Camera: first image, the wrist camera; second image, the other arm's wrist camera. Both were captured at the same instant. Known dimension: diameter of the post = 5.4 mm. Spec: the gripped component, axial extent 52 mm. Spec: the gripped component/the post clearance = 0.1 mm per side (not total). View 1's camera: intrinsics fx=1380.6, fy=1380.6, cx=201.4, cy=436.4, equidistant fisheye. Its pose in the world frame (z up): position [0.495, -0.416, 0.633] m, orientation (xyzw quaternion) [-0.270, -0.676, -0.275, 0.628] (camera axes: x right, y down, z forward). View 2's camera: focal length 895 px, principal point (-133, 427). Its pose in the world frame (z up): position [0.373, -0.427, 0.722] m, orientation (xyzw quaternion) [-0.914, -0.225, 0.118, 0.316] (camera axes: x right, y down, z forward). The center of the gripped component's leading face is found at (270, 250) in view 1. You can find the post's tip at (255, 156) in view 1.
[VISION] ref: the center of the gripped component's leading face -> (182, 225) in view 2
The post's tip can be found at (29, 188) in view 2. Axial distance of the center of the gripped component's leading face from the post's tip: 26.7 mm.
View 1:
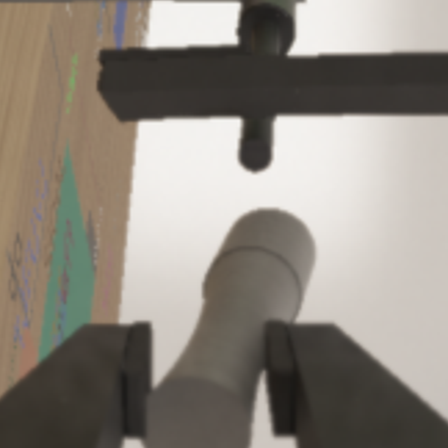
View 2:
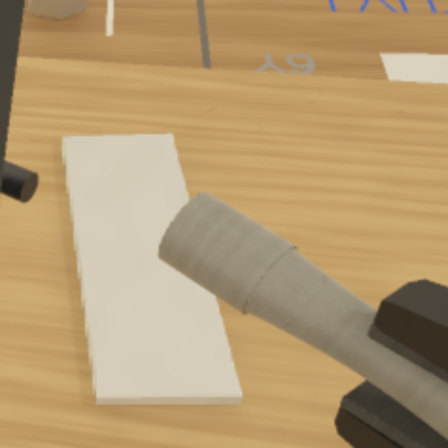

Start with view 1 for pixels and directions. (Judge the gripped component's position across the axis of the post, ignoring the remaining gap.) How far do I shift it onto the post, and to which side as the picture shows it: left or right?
3 mm to the left
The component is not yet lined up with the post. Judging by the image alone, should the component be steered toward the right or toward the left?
Toward the left
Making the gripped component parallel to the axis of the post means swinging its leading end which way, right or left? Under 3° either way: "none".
left
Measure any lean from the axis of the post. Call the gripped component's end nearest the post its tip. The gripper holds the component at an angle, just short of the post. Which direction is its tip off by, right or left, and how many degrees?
Right, 7 degrees
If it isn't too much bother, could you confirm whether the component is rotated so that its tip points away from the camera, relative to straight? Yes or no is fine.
Yes
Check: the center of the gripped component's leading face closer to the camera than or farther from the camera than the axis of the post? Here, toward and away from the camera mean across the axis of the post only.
farther
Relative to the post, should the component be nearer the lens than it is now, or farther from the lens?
Nearer
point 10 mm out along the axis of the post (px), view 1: (252, 183)
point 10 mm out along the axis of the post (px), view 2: (80, 209)
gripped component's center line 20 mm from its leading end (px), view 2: (293, 296)
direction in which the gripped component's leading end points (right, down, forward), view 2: [-0.67, -0.61, 0.42]
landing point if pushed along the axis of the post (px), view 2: (38, 167)
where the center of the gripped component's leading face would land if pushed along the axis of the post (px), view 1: (274, 171)
